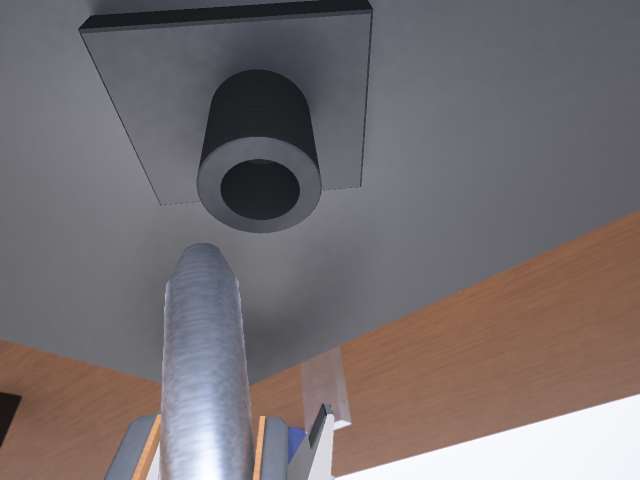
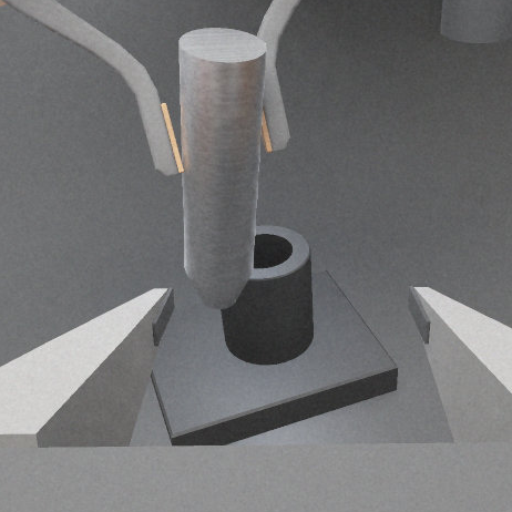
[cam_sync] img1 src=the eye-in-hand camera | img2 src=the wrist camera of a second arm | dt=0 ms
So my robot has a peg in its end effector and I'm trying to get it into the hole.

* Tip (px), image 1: (202, 253)
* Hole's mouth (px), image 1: (260, 191)
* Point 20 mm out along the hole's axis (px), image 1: (260, 256)
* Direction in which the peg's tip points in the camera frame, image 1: [-0.21, -0.79, 0.58]
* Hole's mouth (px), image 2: (261, 250)
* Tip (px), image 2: (218, 297)
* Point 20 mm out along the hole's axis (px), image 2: (256, 190)
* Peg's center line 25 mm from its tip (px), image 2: (219, 220)
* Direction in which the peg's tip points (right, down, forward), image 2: [-0.10, 0.73, 0.67]
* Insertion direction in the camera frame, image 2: [0.03, 0.78, 0.63]
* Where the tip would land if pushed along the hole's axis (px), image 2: (219, 300)
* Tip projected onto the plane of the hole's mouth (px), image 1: (202, 250)
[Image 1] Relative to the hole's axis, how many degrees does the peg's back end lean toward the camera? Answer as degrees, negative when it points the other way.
-4.5
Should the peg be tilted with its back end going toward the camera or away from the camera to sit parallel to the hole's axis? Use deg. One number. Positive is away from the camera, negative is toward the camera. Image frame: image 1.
-4.5
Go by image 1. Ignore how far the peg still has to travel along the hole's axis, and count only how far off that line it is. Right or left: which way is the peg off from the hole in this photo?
It's off to the left.
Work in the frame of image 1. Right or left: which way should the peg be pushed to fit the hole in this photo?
It should be pushed to the right.
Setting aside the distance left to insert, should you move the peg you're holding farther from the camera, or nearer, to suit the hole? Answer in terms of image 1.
Nearer
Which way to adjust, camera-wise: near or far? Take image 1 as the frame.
Near.
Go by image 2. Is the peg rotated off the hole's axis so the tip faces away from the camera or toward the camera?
Away
